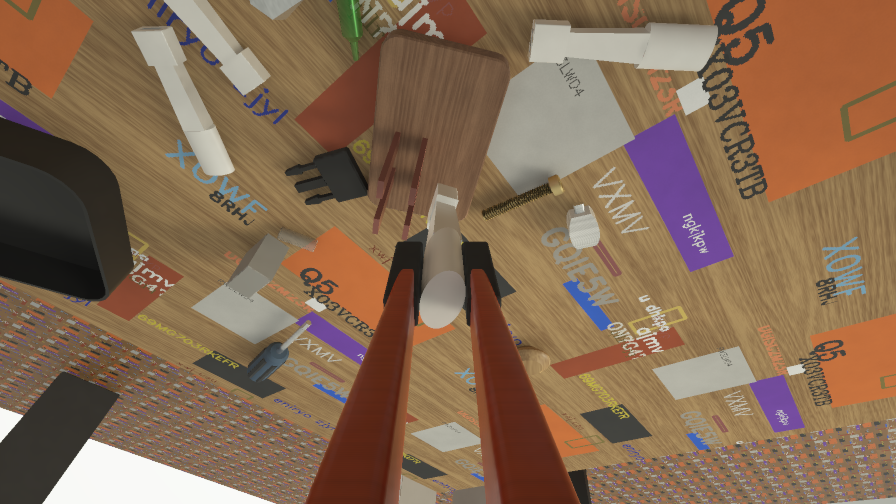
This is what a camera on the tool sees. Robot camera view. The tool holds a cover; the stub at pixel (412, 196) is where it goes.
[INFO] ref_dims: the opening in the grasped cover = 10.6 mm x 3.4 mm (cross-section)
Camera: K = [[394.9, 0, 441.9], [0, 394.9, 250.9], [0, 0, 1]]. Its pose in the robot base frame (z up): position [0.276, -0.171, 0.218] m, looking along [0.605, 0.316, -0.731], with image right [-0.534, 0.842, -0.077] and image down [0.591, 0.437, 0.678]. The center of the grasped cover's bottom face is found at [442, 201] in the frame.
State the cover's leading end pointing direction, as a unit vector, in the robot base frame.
[0.28, 0.09, -0.96]
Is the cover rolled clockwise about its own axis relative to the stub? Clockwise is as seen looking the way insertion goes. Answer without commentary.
yes
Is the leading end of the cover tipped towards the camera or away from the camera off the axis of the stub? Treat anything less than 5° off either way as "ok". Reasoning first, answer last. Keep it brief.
Leading end at [442, 201]
50 mm back along its center line: [442, 249]
If it were straight, that would be at [431, 280]
The difference has a component of 28.2 px towards the camera
At about 1.94 px/mm, that's 28.2 / 1.94 = 14.5 mm
Its rear end leans asin(14.5 / 50) = 17° that way, so its leading end points away from the camera
Answer: away
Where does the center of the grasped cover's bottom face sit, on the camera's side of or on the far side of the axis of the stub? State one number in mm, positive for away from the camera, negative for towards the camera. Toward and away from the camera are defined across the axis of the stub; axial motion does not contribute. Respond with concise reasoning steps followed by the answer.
Leading end at [442, 201], stub at [412, 196]
Gap along the axis ≈ 4.7 mm
Pushed straight on, it lands at [443, 196]
Its miss has a component of 6.6 px towards the camera
Scale that way ≈ 1.72 px/mm
Offset = 6.6 / 1.72 = 3.8 mm
Answer: -3.8
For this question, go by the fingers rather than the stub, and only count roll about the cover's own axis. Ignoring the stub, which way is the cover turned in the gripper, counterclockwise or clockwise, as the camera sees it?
It's turned clockwise in the gripper.
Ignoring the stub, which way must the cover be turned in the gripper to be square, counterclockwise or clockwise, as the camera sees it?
It must be turned counterclockwise in the gripper.
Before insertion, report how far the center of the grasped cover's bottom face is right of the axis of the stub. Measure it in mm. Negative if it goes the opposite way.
+14.5
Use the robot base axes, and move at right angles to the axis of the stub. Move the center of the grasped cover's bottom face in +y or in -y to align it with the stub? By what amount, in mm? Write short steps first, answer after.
Move right ≈ -14.5 mm, along [-0.38, 0.92, 0.00]
Move away from the camera ≈ 3.8 mm, along [0.92, 0.38, 0.00]
y: -14.5 × 0.92 + 3.8 × 0.38 = -11.9 mm
Answer: -y, 11.9 mm
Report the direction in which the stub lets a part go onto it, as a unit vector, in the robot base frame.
[0.00, 0.00, -1.00]
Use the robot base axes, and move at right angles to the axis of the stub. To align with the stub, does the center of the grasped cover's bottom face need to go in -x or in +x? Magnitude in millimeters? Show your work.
Move right ≈ -14.5 mm, along [-0.38, 0.92, 0.00]
Move away from the camera ≈ 3.8 mm, along [0.92, 0.38, 0.00]
x: -14.5 × -0.38 + 3.8 × 0.92 = 9.0 mm
Answer: +x, 9.0 mm
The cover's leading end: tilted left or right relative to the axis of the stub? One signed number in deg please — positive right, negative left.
-1
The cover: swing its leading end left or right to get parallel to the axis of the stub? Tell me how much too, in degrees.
right, 1°
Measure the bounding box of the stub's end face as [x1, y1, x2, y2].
[407, 187, 416, 205]
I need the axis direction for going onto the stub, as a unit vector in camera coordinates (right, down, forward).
[0.08, -0.68, 0.73]
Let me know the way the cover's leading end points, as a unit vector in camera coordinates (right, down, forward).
[0.00, -0.45, 0.89]
